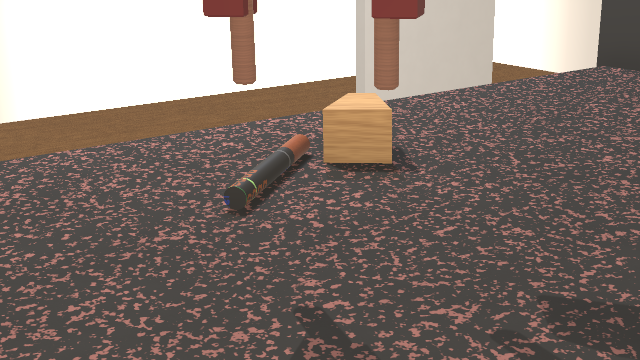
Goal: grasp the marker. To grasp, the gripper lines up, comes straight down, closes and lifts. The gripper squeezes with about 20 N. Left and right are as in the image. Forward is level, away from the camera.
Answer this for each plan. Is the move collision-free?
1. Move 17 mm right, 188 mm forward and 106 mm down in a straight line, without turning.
No.
